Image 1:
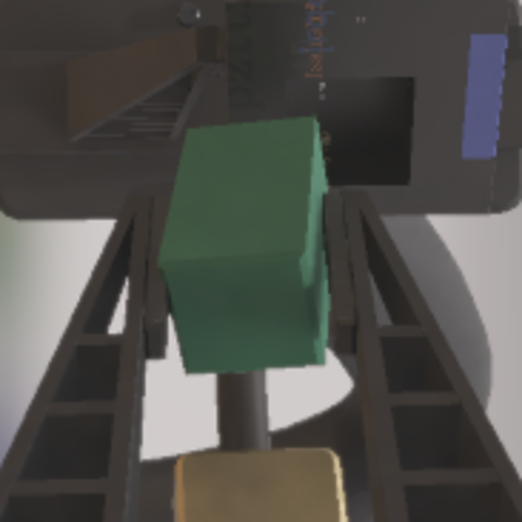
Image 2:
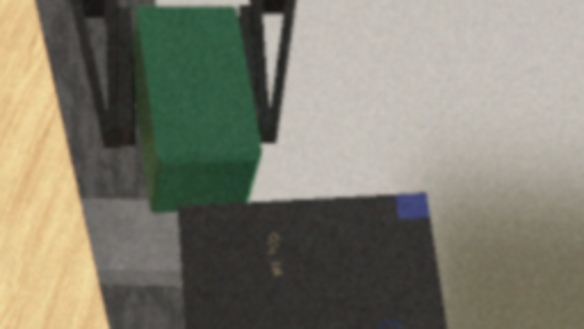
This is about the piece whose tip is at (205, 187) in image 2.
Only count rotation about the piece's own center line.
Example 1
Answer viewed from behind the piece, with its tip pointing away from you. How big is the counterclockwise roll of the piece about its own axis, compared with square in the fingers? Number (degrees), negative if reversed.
8
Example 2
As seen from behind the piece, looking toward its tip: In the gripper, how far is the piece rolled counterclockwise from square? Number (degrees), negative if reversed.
8
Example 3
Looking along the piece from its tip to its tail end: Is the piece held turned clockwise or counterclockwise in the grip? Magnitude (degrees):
Clockwise, 8°
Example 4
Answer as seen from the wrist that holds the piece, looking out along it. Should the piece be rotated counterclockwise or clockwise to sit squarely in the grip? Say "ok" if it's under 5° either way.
Clockwise
